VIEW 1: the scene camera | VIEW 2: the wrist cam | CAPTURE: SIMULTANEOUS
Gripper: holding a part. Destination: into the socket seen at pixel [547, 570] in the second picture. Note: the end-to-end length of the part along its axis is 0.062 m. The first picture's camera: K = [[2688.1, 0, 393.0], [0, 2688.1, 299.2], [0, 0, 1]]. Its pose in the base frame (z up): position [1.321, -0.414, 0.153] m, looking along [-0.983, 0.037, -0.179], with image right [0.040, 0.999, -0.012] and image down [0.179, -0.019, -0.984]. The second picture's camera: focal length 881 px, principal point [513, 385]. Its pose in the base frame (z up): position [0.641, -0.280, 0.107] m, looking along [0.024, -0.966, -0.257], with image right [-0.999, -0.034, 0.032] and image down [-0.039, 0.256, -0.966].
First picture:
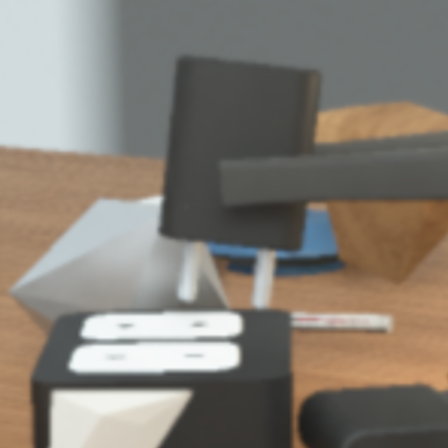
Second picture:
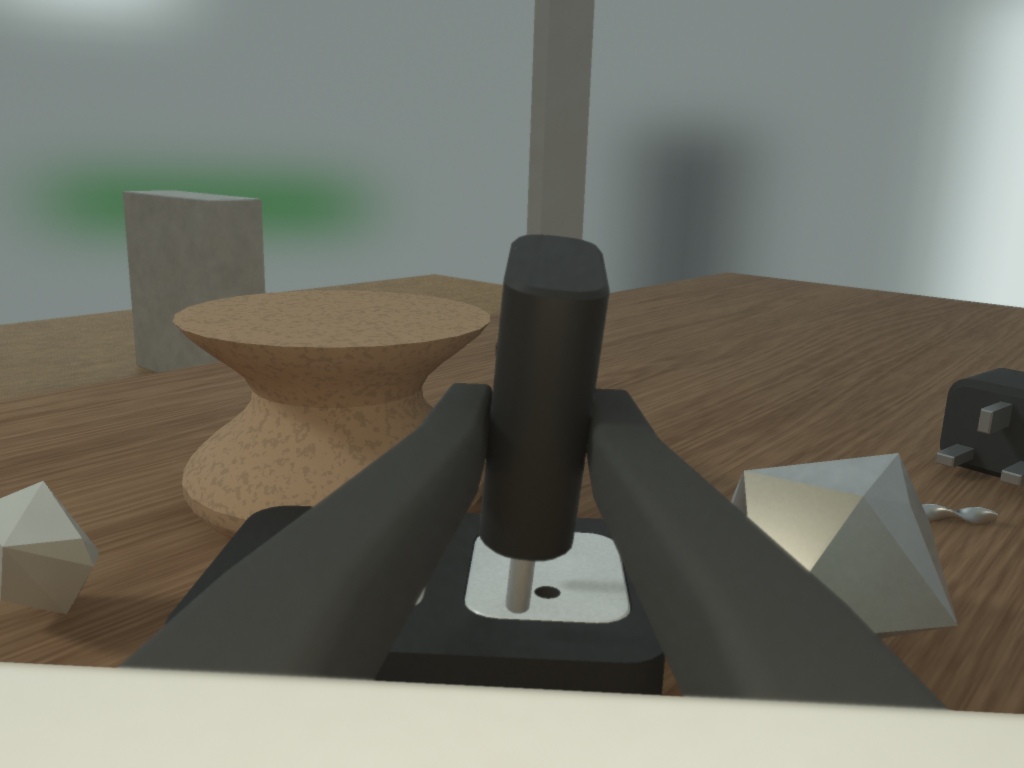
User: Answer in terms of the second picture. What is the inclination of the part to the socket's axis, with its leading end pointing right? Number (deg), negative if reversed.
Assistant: -4

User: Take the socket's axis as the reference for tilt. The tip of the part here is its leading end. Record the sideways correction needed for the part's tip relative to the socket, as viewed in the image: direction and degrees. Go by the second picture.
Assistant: Right, 4°

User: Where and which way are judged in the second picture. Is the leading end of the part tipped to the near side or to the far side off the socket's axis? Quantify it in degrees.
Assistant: 7° to the far side

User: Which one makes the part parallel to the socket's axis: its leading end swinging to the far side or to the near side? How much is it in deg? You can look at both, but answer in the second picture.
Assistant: 7° to the near side

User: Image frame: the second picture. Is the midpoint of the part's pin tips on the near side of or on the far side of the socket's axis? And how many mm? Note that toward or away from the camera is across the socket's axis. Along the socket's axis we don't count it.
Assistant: 16.1 mm to the near side

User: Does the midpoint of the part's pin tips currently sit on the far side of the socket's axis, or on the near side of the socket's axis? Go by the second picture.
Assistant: near side

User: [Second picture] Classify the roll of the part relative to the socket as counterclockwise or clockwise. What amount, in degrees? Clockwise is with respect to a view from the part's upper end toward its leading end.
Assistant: 0°

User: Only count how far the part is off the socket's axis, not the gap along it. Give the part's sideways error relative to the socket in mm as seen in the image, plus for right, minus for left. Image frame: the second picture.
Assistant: -5.5 mm

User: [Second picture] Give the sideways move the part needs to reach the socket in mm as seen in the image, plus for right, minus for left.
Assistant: +5.5 mm
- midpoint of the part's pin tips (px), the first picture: [223, 303]
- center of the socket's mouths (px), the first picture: [162, 325]
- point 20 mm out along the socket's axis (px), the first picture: [160, 248]
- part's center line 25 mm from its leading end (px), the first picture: [234, 207]
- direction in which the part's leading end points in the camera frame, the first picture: [-0.12, 0.99, 0.10]
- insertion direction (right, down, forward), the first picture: [0.01, 0.98, 0.18]
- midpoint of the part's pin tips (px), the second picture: [519, 577]
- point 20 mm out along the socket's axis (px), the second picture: [551, 480]
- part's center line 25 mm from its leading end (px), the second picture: [533, 460]
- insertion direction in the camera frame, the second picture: [-0.03, 0.97, 0.26]
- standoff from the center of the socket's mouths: 6.4 mm
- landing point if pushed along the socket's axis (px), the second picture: [518, 607]
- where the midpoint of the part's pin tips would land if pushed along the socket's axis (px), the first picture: [224, 328]

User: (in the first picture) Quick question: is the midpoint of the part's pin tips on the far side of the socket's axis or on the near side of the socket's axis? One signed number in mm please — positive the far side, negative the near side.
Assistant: -6.2

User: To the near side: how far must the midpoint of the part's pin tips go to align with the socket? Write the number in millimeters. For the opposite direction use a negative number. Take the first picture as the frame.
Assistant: -6.2
